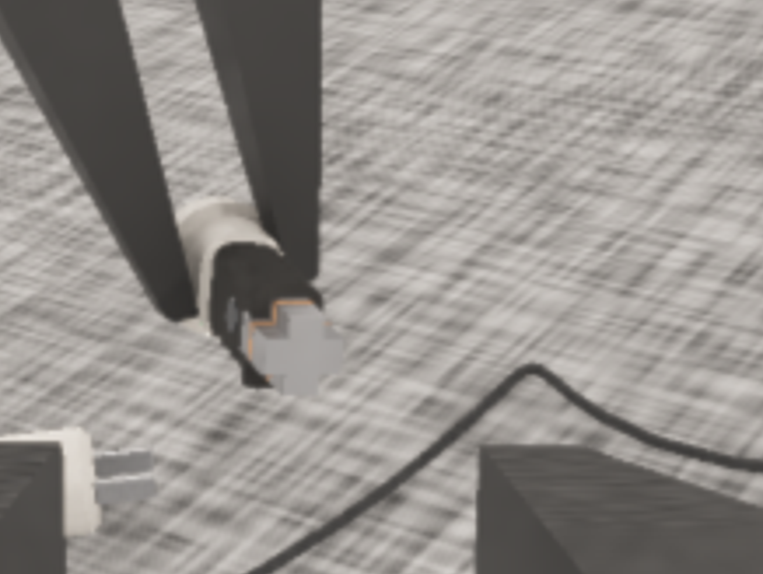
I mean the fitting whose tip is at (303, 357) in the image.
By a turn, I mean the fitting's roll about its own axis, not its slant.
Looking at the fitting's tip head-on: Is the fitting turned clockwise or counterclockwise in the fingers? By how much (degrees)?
18 deg clockwise
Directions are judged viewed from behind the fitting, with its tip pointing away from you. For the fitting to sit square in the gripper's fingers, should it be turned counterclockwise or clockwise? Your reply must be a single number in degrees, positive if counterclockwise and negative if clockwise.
-18
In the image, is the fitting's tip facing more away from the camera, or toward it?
Toward
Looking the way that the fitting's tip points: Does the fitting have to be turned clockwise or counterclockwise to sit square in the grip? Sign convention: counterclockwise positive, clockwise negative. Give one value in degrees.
-18
